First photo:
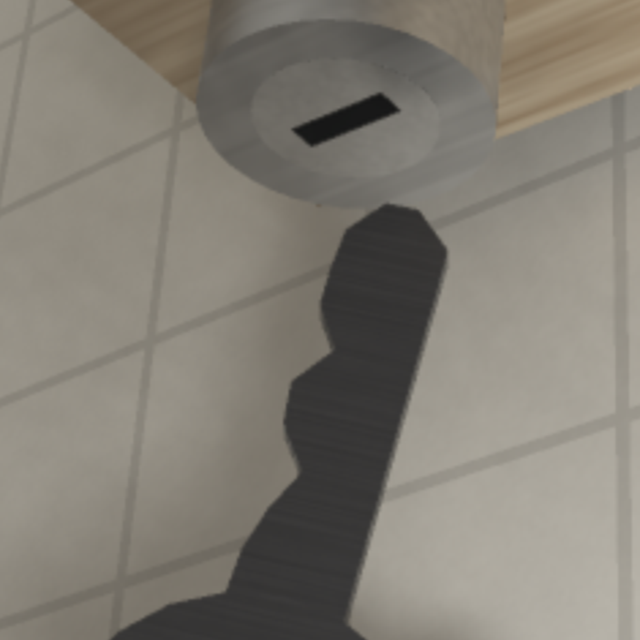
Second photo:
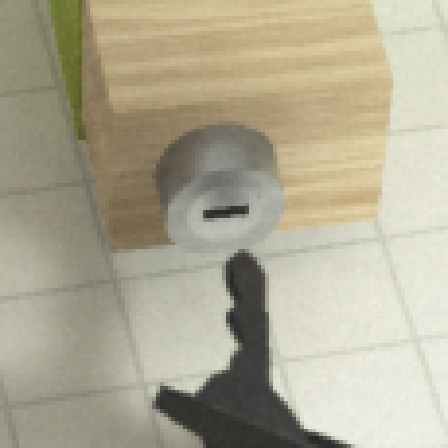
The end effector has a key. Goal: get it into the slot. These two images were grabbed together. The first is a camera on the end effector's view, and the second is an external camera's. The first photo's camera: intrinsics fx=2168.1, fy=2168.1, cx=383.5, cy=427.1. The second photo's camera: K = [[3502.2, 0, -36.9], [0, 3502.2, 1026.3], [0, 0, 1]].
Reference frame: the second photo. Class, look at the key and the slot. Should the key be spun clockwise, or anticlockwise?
anticlockwise
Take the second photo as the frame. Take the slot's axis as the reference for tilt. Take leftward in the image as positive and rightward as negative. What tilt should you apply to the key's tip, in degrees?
7.5°
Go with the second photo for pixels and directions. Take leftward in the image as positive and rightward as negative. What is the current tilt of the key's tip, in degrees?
-7.5°
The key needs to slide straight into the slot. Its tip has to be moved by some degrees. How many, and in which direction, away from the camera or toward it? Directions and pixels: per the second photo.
5.7 degrees, toward the camera.
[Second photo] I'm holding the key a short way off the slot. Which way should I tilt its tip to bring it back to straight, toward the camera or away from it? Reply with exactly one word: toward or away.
toward
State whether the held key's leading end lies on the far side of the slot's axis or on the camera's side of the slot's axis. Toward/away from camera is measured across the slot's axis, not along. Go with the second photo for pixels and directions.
Far side
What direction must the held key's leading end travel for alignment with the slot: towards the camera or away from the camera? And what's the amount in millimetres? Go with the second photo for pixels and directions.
Towards, 5 mm
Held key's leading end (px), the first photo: (402, 215)
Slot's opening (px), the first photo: (345, 119)
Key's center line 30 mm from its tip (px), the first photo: (298, 567)
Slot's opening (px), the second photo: (225, 212)
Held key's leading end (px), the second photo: (243, 255)
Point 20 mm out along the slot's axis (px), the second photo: (244, 292)
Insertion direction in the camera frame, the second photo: [-0.14, -0.85, 0.50]
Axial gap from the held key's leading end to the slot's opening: 7 mm
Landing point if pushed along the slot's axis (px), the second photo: (237, 229)
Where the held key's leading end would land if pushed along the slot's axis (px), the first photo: (409, 144)
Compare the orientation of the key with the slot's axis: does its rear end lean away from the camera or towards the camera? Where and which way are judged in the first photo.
Away
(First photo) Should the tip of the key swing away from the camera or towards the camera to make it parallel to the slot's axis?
Away
